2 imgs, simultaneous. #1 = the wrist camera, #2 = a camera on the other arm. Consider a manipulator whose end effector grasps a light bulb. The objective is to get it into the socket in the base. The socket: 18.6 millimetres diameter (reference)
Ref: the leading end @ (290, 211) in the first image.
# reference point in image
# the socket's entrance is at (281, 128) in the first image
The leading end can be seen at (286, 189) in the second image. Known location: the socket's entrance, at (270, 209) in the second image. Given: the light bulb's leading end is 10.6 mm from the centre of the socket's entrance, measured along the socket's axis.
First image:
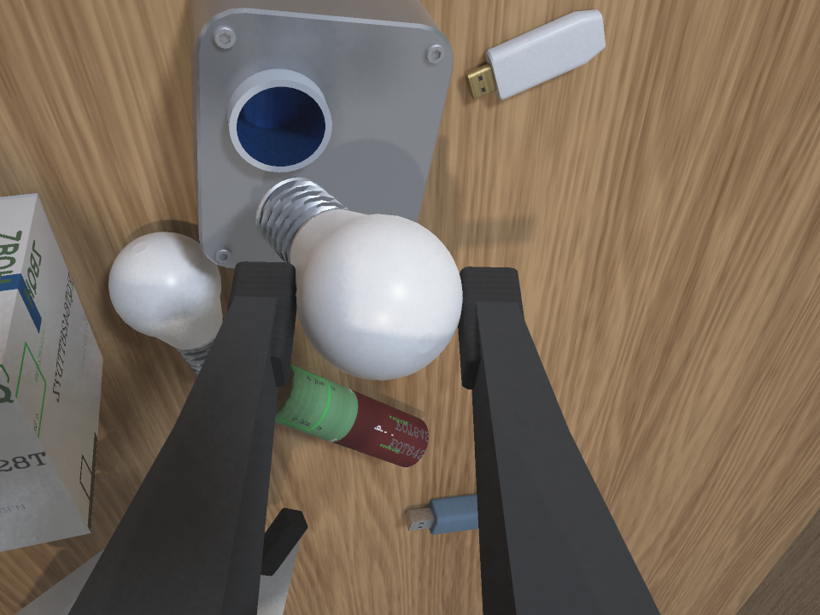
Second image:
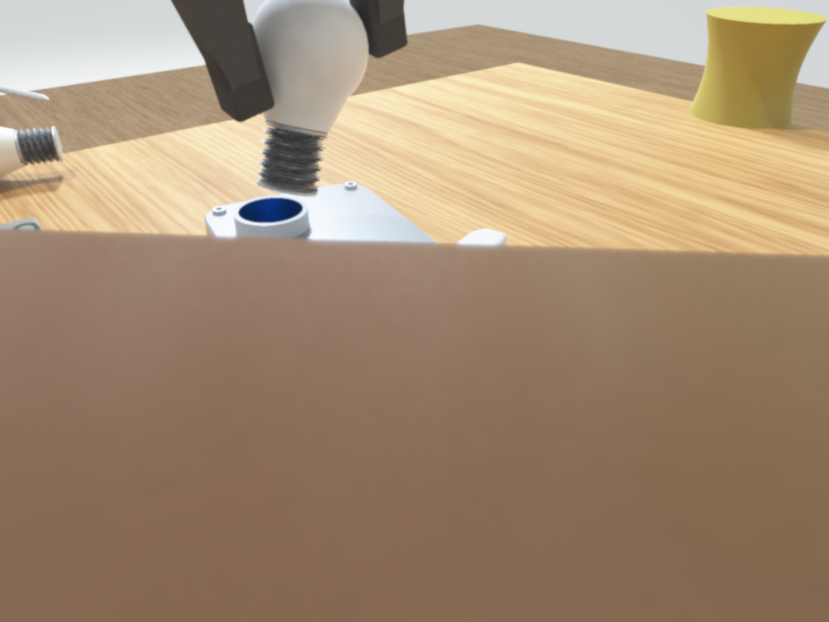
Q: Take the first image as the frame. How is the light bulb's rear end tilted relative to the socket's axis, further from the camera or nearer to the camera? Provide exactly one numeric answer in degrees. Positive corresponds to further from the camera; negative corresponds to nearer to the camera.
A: -3

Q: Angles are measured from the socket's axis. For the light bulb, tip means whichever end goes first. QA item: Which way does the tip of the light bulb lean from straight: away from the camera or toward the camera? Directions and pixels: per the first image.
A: The tip leans 3° away from the camera.

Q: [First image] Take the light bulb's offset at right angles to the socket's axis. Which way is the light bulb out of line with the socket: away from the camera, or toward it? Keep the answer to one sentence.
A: It is out of line away from the camera.

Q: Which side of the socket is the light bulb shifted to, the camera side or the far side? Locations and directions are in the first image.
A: The far side, 13.5 mm.

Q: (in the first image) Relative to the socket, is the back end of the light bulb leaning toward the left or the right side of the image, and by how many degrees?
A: Toward the right side, 20 degrees
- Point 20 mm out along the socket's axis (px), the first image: (295, 180)
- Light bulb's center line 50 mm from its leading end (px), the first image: (425, 341)
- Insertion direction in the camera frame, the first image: [-0.26, -0.67, 0.69]
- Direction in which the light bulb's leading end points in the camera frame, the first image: [-0.56, -0.52, 0.64]
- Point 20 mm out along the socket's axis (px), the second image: (262, 141)
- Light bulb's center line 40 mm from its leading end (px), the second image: (312, 31)
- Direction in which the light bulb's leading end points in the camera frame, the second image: [-0.21, 0.94, 0.27]
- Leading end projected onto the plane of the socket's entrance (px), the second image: (290, 226)
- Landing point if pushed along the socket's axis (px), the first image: (284, 183)

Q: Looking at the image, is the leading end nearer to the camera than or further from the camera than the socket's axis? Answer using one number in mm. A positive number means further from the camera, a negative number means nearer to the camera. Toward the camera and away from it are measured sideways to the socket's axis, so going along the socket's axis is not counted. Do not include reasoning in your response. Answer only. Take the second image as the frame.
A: -12.8
